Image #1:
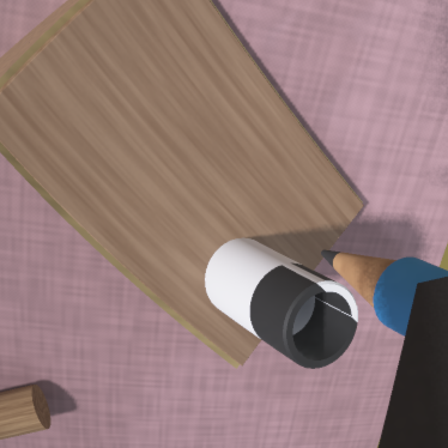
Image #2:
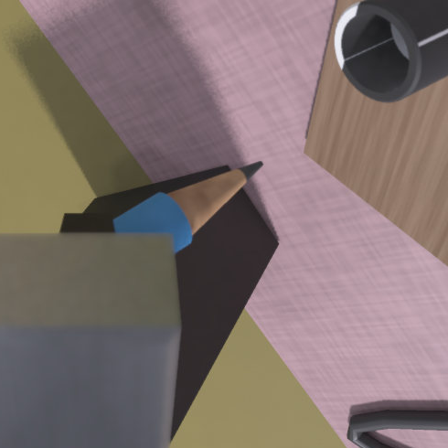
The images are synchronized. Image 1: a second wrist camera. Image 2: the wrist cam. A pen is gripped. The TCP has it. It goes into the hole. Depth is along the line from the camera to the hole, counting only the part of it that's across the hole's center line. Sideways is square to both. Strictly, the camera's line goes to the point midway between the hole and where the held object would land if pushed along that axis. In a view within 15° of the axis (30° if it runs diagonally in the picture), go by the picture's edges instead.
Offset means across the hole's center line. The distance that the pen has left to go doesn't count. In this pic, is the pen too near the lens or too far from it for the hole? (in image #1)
Too near

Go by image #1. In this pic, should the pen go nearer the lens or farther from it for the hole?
Farther

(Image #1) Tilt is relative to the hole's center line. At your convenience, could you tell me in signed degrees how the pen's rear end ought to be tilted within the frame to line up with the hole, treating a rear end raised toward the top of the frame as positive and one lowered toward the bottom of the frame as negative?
+2°

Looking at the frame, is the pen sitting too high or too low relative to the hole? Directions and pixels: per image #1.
Too high

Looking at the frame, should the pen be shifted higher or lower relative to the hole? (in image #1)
Lower

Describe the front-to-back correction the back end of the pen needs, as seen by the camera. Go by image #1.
Leaning away from the camera

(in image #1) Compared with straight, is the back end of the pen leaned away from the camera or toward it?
Toward the camera
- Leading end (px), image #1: (323, 252)
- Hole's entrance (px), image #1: (323, 326)
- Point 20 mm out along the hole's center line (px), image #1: (408, 372)
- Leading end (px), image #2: (261, 163)
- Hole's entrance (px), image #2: (373, 53)
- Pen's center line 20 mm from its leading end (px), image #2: (159, 227)
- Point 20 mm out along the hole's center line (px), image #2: (265, 103)
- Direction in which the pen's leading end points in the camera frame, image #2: [0.81, -0.44, 0.40]
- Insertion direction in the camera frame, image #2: [0.84, -0.36, 0.41]
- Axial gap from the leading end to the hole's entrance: 12.7 mm
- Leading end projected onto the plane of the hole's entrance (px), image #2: (321, 132)
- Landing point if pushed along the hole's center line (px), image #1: (273, 229)
